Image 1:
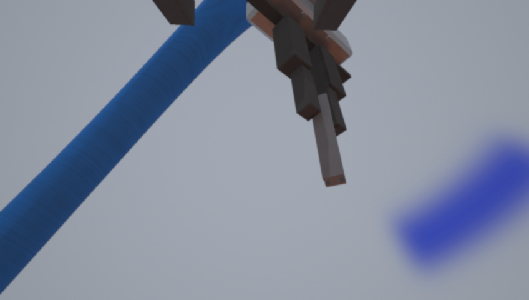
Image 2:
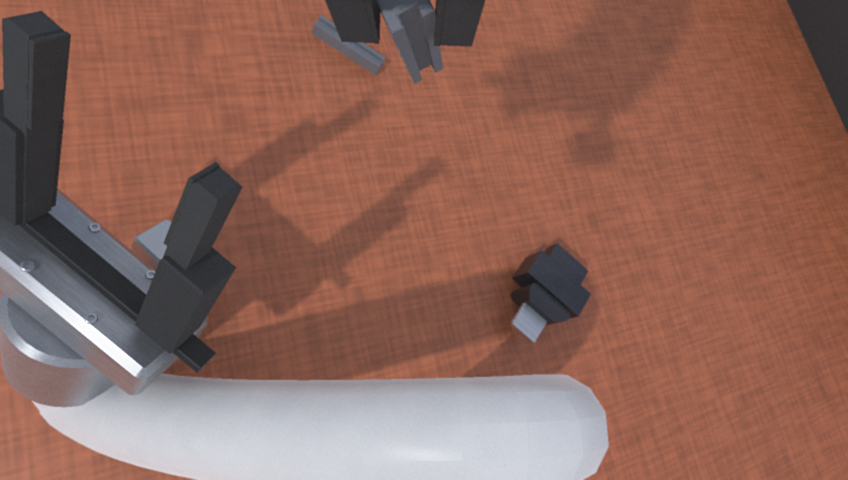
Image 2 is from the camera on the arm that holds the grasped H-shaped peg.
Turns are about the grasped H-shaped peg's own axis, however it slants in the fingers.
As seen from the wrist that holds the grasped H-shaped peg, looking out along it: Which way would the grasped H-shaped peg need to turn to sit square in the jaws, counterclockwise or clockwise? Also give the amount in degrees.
clockwise, 28°
